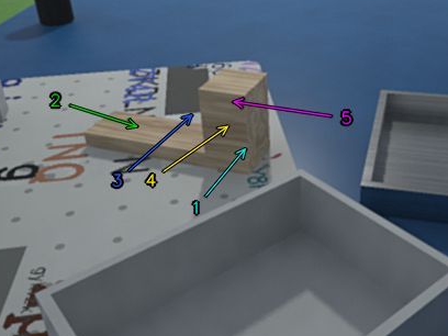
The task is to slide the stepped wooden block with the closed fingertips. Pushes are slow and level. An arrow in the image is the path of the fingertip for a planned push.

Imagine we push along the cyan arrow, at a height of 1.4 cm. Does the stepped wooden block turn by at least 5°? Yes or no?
Yes
